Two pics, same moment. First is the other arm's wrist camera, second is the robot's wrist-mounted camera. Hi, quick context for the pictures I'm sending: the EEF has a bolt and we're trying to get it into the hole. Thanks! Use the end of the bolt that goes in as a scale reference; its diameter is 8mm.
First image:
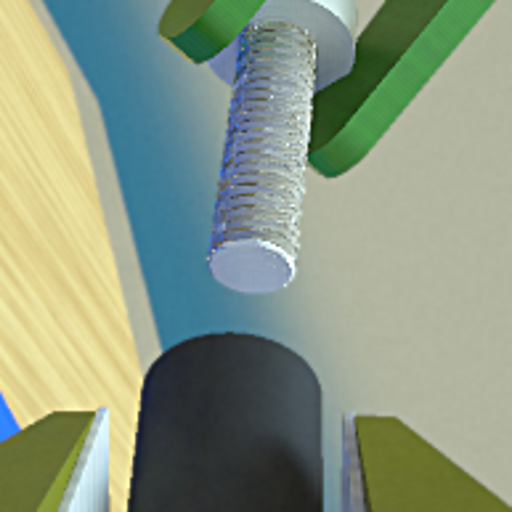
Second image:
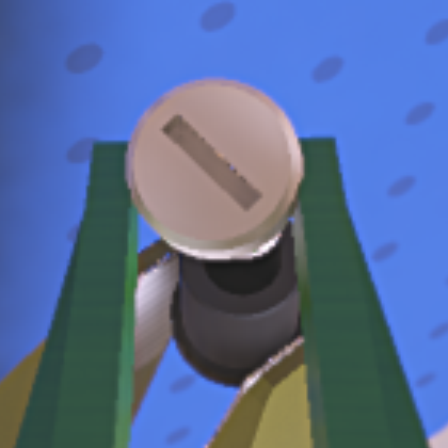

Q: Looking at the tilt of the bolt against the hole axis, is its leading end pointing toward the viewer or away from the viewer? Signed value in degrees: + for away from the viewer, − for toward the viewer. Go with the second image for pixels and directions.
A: 13
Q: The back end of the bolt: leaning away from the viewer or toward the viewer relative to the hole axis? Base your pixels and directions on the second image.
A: Toward
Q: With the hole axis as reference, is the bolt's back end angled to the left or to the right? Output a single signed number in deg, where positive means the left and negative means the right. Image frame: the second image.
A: 6
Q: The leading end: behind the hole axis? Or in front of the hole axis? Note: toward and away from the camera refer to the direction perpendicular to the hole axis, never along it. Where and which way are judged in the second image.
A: In front
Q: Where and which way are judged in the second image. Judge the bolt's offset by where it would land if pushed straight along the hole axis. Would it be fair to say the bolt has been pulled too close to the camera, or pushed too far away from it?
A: pulled
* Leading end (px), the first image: (250, 269)
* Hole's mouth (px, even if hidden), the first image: (231, 395)
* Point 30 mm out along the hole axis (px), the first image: (244, 172)
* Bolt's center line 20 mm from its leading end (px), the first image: (271, 102)
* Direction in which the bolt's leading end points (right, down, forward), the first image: [-0.08, 0.80, -0.60]
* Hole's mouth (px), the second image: (242, 257)
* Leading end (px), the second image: (246, 221)
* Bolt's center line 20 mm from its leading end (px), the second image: (227, 188)
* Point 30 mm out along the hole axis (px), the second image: (246, 151)
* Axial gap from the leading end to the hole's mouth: 14.8 mm
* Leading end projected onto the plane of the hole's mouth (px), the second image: (244, 268)
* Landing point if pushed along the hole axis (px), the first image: (245, 388)
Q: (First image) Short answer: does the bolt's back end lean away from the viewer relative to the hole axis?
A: No
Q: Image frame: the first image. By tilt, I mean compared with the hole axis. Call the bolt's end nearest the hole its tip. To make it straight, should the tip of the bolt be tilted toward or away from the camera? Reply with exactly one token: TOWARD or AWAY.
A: TOWARD
